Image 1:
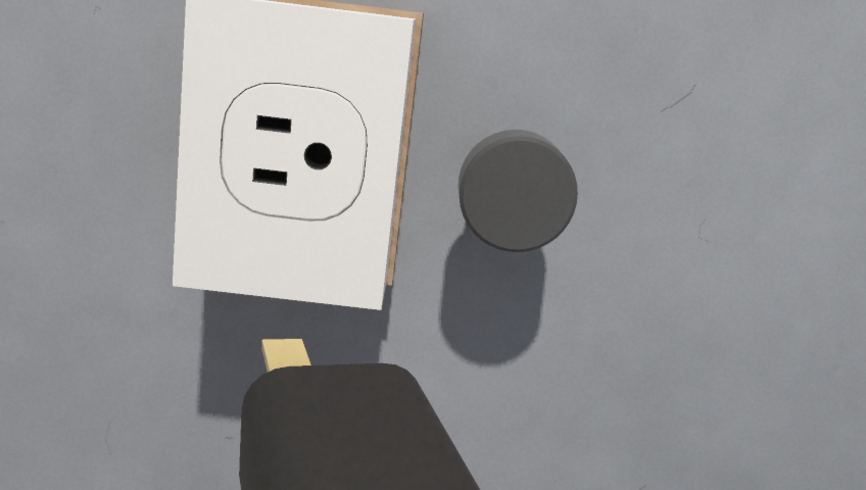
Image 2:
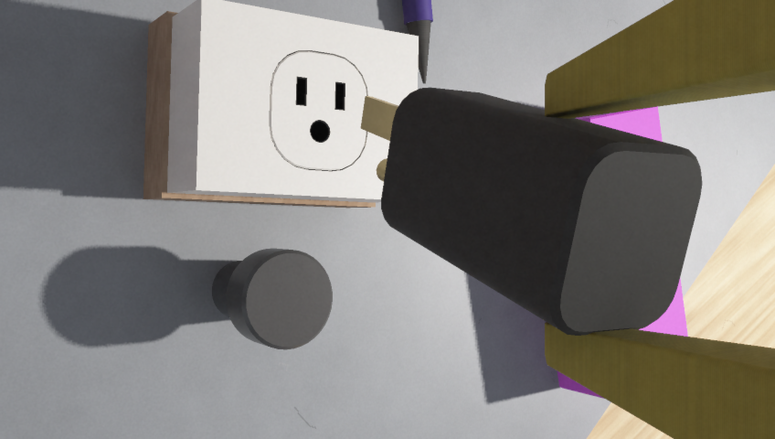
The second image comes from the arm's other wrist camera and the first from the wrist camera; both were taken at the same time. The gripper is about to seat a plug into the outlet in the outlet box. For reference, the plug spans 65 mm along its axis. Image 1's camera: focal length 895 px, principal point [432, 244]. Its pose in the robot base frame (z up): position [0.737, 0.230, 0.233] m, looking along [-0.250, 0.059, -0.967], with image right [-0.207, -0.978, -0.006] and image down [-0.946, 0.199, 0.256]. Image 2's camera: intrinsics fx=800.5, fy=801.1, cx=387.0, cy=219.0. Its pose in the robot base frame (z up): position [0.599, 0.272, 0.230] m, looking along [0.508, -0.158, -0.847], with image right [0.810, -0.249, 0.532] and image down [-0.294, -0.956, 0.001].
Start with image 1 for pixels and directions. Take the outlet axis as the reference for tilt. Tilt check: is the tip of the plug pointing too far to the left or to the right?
left

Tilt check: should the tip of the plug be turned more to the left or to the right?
right

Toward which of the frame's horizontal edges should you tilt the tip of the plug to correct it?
Toward the bottom edge

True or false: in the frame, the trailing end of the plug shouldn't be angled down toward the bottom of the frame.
True

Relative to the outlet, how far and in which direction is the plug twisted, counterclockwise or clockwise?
It's twisted 2° counterclockwise.

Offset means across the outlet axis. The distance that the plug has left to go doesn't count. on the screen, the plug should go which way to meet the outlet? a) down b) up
b

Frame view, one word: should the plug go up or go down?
up

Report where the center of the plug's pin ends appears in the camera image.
[311, 377]

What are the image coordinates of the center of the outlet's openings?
[293, 153]

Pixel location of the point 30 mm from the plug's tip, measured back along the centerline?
[345, 476]

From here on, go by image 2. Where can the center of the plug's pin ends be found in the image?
[389, 140]

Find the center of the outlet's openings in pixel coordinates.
[320, 111]

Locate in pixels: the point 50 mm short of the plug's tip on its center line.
[555, 210]

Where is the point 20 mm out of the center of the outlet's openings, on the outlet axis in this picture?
[354, 102]

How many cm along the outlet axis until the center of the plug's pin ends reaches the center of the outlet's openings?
7.55 cm

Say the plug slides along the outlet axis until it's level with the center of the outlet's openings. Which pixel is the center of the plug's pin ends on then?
[244, 162]

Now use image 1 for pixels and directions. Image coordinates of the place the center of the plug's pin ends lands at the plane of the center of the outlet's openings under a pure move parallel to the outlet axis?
[353, 254]
